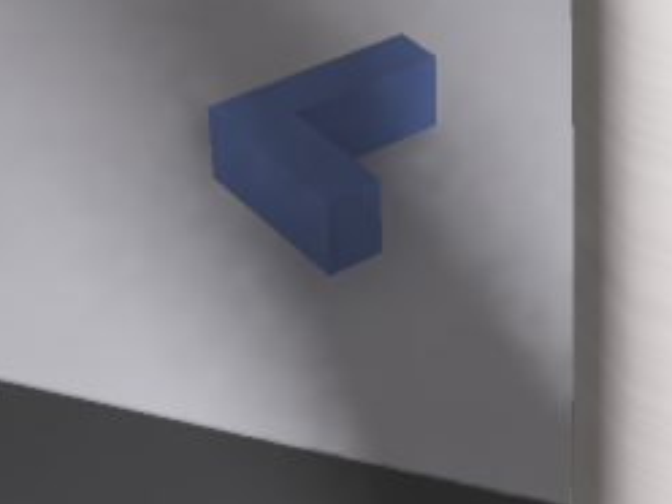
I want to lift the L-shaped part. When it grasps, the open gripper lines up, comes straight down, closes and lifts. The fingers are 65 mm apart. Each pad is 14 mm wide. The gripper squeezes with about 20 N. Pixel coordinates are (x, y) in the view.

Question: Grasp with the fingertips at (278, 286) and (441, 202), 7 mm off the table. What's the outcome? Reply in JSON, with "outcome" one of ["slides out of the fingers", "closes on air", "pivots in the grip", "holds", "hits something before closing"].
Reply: {"outcome": "holds"}
